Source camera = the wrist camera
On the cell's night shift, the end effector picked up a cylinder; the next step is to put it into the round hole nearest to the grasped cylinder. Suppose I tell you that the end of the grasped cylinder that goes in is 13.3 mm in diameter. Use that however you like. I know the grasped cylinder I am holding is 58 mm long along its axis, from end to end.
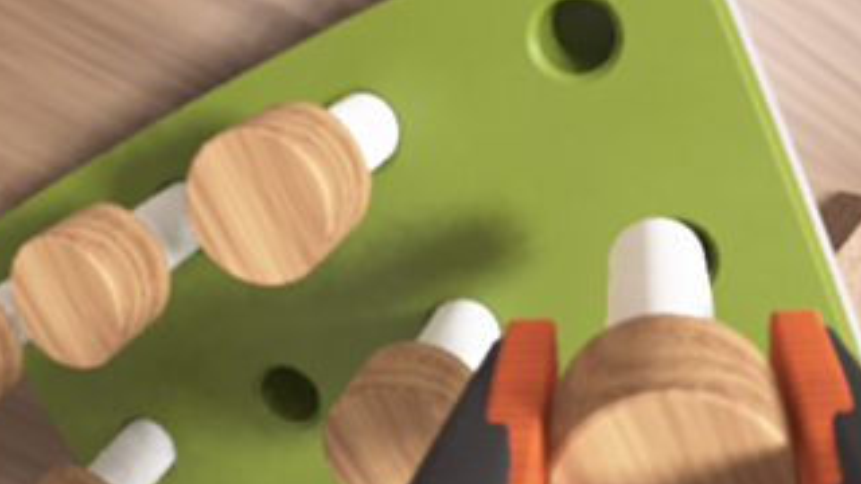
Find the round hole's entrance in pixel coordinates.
[673, 261]
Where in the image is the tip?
[655, 262]
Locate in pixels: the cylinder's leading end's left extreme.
[610, 255]
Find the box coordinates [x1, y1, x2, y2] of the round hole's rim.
[635, 225, 711, 296]
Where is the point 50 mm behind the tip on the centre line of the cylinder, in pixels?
[669, 456]
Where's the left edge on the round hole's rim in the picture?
[635, 253]
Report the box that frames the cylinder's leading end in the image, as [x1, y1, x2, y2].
[609, 218, 702, 304]
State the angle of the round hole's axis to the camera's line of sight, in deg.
22 degrees
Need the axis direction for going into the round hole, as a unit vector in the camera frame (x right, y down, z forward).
[0.12, -0.40, 0.91]
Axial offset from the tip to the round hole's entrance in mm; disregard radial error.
31.4 mm
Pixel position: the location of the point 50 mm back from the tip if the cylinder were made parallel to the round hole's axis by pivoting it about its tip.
[614, 452]
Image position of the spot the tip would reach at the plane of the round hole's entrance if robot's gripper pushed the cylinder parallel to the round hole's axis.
[670, 194]
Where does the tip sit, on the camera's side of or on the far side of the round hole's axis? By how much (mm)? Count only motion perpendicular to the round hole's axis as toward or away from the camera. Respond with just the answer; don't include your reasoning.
camera's side, 12.0 mm
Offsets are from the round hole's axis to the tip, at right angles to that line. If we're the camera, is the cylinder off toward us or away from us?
toward us
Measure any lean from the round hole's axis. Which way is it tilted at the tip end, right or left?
left
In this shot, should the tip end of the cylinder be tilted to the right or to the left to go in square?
It should be tilted to the right.
